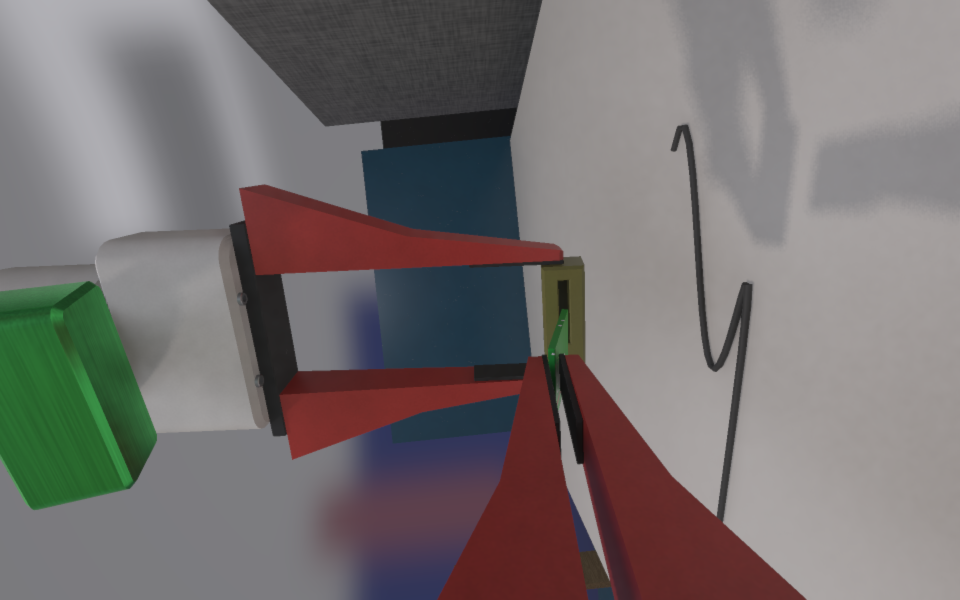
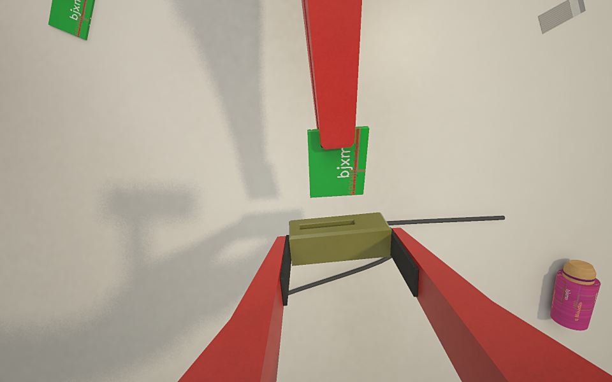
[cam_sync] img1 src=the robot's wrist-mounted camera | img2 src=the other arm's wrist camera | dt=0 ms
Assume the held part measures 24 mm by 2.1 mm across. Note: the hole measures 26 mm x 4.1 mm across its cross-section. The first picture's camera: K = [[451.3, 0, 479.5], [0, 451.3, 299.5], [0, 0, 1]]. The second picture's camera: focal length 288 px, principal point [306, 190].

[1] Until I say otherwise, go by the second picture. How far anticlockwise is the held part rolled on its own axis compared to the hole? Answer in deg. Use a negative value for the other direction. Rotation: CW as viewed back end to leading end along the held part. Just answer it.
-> -1

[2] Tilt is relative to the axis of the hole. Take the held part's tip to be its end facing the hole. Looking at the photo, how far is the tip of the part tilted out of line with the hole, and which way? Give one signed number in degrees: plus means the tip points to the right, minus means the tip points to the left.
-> -2°

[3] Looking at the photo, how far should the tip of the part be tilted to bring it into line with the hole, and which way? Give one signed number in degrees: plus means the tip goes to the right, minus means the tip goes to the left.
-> 2°

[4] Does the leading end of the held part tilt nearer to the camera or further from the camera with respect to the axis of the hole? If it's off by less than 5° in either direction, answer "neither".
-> further

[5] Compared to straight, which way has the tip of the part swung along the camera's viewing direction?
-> Away from the camera

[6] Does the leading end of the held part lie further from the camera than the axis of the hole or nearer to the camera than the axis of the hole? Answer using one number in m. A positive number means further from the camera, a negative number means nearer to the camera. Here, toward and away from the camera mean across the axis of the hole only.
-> -0.0002

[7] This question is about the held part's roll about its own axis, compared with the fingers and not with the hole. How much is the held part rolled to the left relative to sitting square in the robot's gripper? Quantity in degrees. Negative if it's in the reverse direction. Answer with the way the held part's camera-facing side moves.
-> +1

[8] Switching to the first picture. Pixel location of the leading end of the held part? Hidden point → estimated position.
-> [565, 340]

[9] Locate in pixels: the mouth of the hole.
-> [564, 312]

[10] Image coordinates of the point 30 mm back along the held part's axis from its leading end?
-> [553, 382]

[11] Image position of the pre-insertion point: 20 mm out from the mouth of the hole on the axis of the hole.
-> [568, 332]

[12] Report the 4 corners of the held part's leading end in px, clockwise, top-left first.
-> [561, 308], [568, 309], [568, 369], [562, 369]

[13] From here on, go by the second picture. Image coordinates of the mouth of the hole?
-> [327, 224]

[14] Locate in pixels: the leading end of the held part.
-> [336, 195]

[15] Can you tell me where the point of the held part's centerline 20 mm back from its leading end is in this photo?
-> [337, 155]

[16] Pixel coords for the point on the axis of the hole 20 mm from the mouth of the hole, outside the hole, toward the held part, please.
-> [325, 185]

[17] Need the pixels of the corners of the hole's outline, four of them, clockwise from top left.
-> [299, 224], [353, 219], [355, 223], [300, 229]

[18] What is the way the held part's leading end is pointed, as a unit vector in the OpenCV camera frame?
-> [0.04, 0.82, 0.57]

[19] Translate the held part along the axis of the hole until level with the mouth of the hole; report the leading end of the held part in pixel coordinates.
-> [337, 224]

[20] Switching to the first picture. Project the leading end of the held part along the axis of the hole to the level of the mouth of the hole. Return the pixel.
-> [562, 324]
